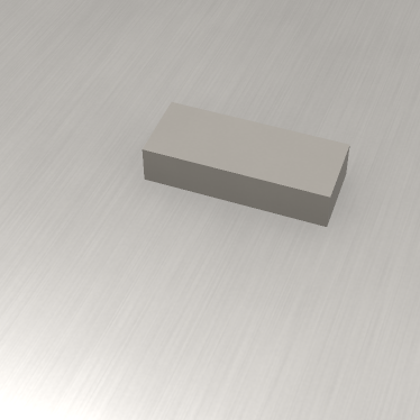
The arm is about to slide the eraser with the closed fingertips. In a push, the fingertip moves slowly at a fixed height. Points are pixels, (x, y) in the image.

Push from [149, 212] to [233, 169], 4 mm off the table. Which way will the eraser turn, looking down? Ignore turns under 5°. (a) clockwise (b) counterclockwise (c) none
a
